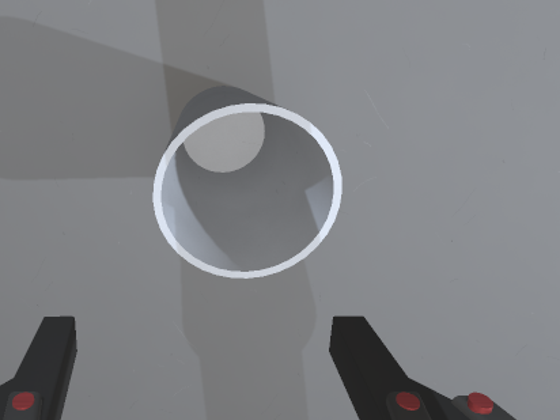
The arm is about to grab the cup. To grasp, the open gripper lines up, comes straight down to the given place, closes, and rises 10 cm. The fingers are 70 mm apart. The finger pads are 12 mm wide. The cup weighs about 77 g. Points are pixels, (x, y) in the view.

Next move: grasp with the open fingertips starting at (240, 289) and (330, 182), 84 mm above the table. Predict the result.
A finger hits the cup on the way in.
